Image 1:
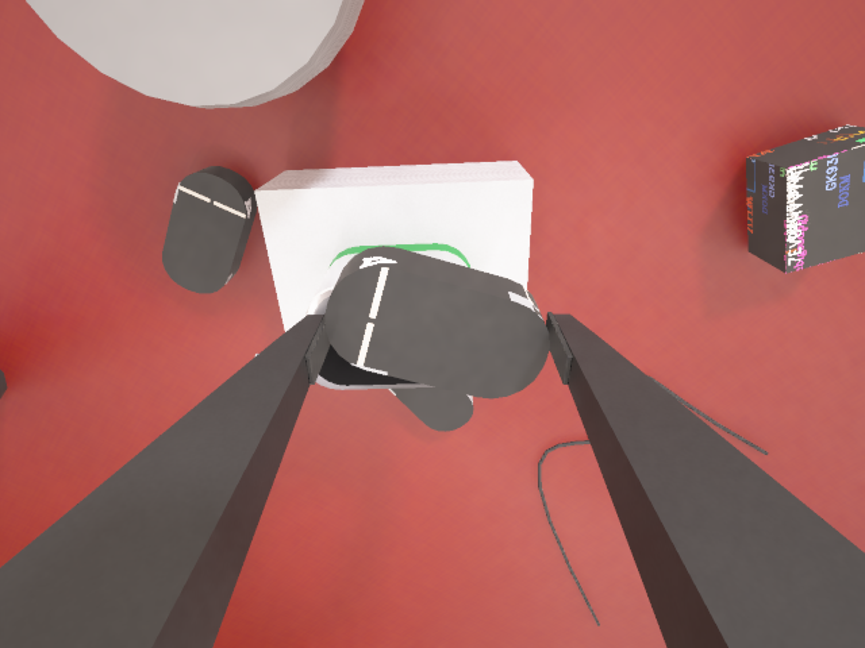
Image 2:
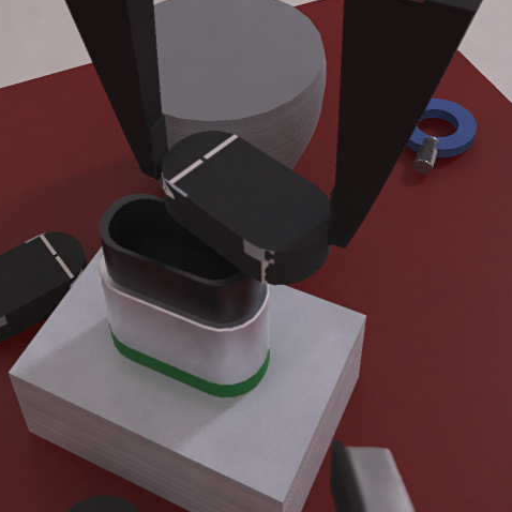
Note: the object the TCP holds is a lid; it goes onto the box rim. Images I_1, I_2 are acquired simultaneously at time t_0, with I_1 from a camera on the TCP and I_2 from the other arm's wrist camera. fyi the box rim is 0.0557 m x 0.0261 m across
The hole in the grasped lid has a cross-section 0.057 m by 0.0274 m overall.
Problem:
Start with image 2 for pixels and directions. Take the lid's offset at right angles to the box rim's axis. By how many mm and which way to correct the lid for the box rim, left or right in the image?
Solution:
22.2 mm left
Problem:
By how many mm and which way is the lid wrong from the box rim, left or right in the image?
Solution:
22.2 mm right
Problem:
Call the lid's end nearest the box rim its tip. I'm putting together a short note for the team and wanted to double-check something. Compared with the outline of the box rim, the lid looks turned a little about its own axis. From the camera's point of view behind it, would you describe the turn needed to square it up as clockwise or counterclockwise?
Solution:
Counterclockwise
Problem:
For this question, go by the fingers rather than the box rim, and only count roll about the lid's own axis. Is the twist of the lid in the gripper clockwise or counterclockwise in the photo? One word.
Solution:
clockwise
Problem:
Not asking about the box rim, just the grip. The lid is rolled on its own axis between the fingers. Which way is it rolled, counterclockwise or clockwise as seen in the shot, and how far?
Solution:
Clockwise, 17°
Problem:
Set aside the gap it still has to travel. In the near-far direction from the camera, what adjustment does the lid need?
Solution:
Move it nearer the camera.
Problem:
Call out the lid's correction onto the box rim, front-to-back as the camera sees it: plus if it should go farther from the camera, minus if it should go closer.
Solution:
-5.0 mm
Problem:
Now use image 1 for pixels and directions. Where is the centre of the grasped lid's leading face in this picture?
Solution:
x=438, y=310
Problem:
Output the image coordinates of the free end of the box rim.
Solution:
x=386, y=354
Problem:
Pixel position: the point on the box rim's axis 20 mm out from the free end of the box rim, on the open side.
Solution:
x=379, y=393
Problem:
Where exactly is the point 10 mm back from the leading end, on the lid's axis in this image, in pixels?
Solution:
x=438, y=326
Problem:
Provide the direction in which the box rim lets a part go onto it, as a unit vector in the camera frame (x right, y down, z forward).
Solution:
[0.01, -0.48, 0.88]
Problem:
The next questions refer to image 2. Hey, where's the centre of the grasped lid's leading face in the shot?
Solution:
x=244, y=221
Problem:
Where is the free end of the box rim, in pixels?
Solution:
x=178, y=237
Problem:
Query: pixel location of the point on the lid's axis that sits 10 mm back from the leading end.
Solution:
x=244, y=200
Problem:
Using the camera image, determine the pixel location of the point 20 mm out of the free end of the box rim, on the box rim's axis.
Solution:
x=173, y=195
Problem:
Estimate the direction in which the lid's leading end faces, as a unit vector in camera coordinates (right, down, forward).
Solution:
[0.07, 0.74, 0.67]
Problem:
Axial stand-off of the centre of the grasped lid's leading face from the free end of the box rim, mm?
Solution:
0.3 mm
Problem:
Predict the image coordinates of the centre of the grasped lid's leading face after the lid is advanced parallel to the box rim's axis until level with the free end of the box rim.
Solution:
x=244, y=221
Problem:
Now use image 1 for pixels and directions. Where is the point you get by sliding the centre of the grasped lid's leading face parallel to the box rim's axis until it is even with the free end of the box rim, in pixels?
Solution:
x=438, y=310
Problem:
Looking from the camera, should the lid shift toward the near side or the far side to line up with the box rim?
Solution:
Far side
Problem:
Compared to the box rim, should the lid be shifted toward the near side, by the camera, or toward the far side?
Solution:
Toward the far side, 17.5 mm.
